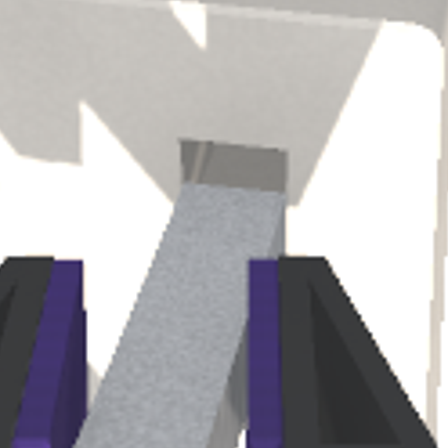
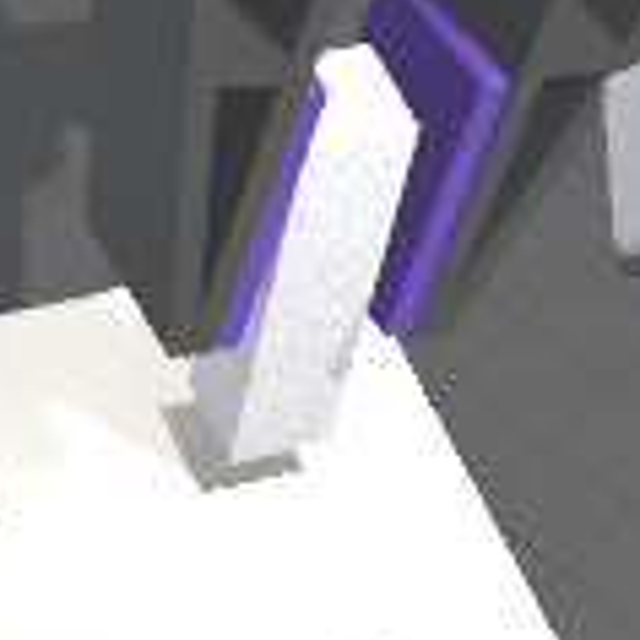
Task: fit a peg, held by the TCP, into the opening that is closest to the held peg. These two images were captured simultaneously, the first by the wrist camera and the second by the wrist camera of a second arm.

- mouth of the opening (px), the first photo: [233, 190]
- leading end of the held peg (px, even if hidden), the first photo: [237, 226]
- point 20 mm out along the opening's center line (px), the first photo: [178, 339]
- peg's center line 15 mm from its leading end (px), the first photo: [197, 340]
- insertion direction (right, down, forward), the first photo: [0.20, -0.44, 0.88]
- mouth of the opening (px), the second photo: [233, 437]
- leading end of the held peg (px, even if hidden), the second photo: [257, 415]
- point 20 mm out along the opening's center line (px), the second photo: [271, 280]
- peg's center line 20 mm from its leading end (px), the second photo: [298, 254]
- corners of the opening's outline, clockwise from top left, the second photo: [161, 407], [264, 384], [306, 469], [201, 493]
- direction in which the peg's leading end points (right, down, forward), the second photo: [-0.04, 0.58, 0.81]
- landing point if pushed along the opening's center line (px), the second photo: [250, 443]
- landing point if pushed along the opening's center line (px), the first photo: [246, 201]
